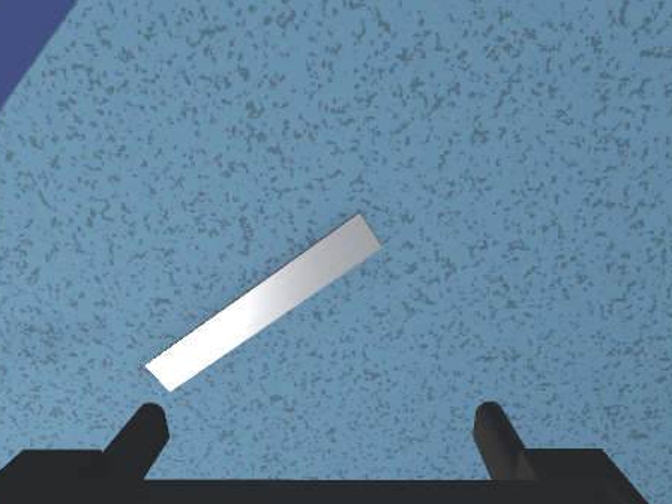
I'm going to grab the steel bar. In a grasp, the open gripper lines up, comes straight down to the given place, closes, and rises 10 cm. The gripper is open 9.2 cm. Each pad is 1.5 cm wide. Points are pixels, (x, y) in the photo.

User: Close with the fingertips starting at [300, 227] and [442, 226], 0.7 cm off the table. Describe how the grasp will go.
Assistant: A finger catches its edge, and pushes it aside.
